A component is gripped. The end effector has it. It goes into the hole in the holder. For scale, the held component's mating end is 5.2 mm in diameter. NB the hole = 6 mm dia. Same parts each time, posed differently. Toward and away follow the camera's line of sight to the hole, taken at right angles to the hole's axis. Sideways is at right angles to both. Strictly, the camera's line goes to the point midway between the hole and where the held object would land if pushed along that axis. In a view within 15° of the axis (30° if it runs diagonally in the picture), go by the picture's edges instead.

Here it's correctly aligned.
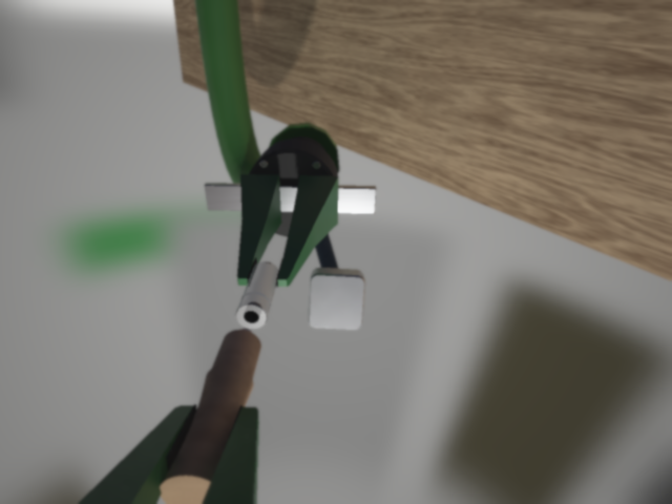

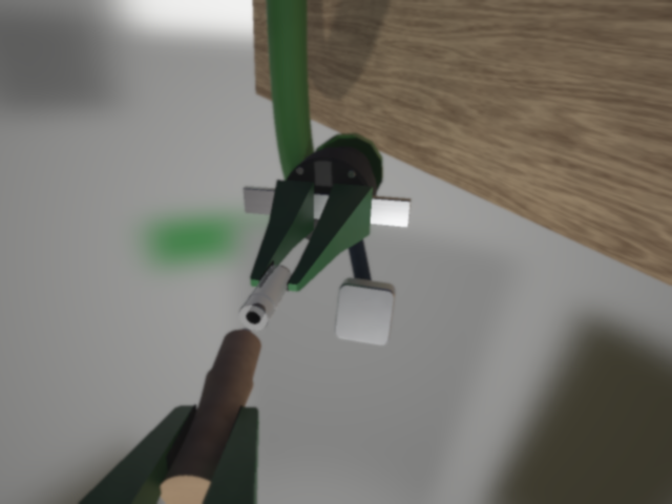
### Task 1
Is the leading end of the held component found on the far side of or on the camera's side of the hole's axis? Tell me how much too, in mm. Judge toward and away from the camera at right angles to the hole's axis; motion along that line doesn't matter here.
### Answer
Camera's side, 1.0 mm
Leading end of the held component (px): (245, 333)
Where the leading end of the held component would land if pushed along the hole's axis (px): (256, 317)
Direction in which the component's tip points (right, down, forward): [0.01, -0.47, 0.88]

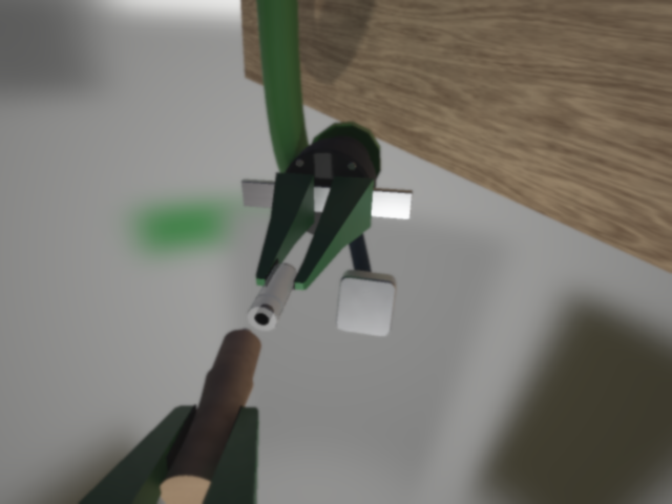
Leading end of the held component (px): (245, 333)
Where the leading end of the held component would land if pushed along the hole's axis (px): (254, 317)
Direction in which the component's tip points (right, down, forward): [0.01, -0.47, 0.88]

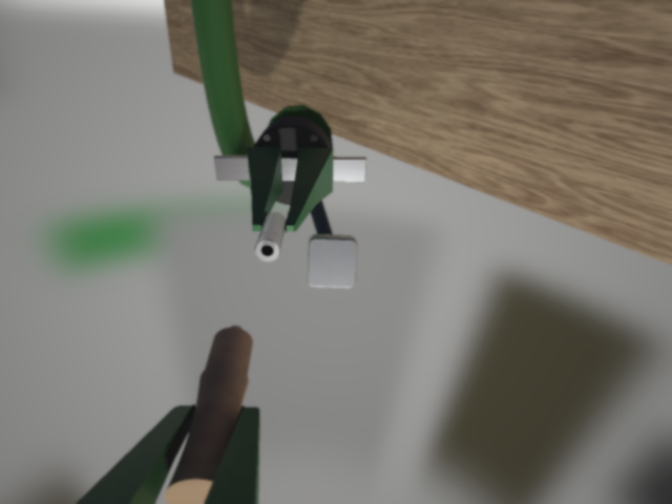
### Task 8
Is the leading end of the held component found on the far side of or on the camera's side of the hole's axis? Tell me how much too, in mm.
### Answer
Far side, 5.2 mm
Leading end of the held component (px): (235, 330)
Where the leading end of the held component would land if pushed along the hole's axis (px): (258, 258)
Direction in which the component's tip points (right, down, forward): [-0.07, -0.51, 0.86]

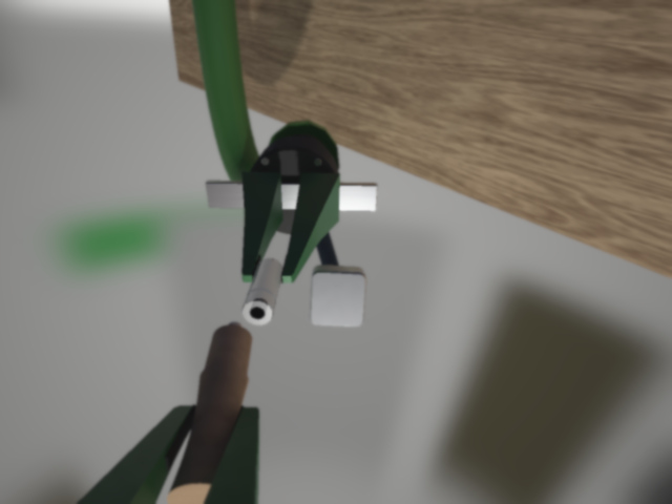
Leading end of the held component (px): (235, 326)
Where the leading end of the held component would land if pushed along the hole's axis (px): (241, 308)
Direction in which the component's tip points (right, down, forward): [-0.07, -0.55, 0.83]
